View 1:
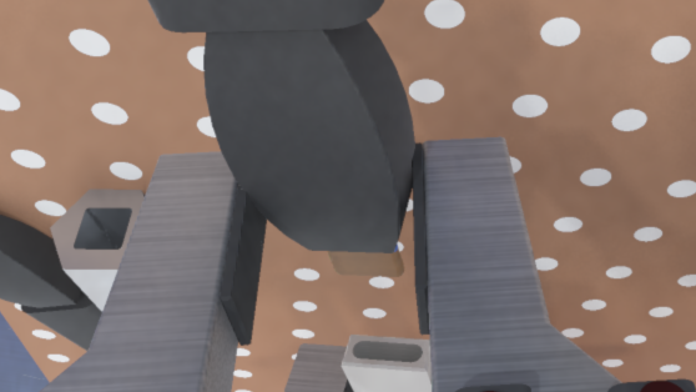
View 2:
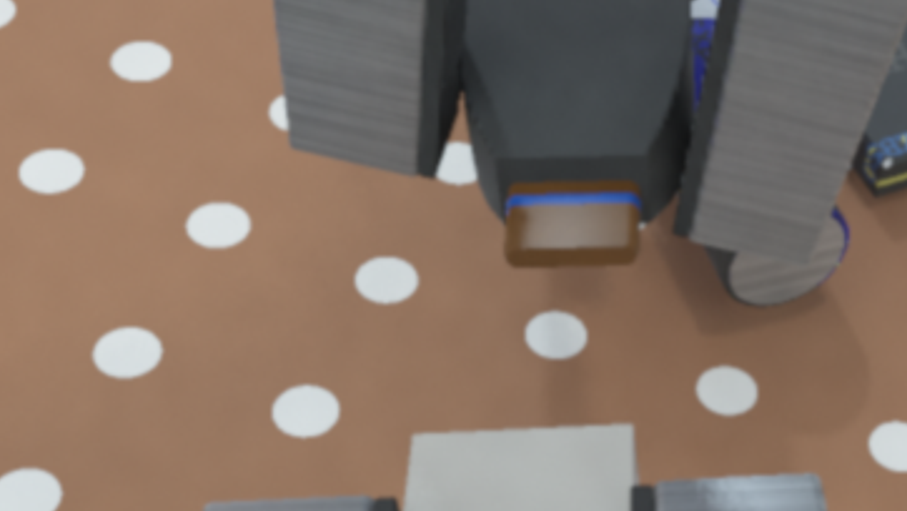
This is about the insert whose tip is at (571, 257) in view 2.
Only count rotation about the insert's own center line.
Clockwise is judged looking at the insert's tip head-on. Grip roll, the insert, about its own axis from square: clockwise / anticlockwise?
anticlockwise

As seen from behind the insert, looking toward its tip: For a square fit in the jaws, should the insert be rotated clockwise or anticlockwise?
anticlockwise

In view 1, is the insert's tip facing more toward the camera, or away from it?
away

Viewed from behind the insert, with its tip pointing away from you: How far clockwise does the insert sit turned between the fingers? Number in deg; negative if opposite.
12
